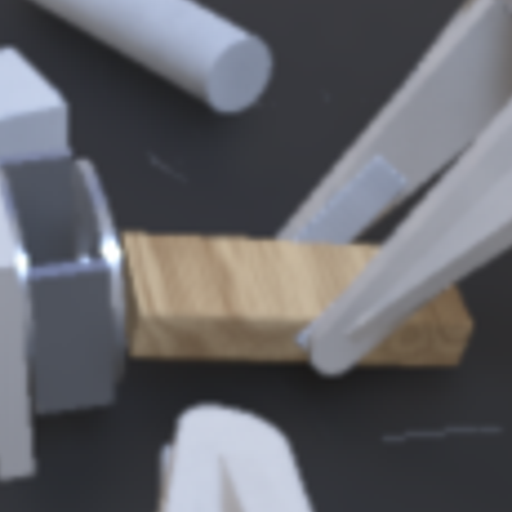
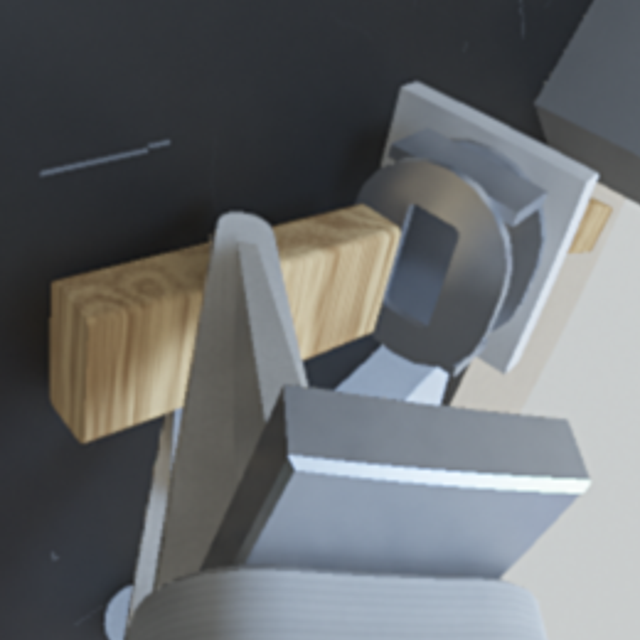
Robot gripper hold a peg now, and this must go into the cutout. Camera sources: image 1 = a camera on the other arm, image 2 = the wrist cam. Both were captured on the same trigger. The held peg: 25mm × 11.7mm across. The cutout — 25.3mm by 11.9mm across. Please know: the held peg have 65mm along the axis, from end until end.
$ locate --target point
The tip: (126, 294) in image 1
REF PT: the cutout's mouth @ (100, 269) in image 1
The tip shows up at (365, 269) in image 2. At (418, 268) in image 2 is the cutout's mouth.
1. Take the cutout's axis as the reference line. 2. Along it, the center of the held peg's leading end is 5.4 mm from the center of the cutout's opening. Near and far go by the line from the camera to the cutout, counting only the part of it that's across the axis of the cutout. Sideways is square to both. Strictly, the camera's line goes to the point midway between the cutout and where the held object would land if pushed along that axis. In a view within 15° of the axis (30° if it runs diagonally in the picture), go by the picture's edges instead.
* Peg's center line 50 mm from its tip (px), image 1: (375, 303)
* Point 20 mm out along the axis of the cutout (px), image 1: (207, 256)
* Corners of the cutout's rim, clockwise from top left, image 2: (410, 201), (461, 230), (425, 332), (380, 302)
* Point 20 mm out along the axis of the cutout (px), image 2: (357, 308)
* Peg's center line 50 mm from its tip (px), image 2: (150, 339)
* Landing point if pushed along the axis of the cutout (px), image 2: (381, 260)
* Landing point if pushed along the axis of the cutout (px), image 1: (98, 297)
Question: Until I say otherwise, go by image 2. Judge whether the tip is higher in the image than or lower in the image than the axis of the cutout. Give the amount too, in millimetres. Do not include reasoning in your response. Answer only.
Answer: Higher, 5.4 mm
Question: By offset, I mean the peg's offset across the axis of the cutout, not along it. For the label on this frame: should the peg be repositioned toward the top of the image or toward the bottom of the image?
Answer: Bottom
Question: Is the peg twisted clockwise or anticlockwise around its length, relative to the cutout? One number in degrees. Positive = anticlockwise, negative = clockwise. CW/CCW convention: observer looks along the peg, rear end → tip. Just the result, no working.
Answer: 3
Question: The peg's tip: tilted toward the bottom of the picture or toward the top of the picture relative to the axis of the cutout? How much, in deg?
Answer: Down, 9°
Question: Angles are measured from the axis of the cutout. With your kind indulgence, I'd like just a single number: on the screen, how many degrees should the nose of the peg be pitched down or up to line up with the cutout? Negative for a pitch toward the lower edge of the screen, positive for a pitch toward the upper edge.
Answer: +9°
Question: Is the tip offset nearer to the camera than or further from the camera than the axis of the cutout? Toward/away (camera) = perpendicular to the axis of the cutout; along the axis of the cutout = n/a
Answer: Further
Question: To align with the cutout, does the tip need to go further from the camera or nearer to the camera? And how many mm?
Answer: Nearer, 7.3 mm
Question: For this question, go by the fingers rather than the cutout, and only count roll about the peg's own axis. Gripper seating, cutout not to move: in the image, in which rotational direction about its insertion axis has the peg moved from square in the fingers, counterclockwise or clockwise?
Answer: Counterclockwise
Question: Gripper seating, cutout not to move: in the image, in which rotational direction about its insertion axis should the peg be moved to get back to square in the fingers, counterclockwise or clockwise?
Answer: Clockwise
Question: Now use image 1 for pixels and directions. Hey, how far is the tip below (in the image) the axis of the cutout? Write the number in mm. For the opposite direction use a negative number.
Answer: 5.1
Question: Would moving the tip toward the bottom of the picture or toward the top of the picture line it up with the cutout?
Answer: Up
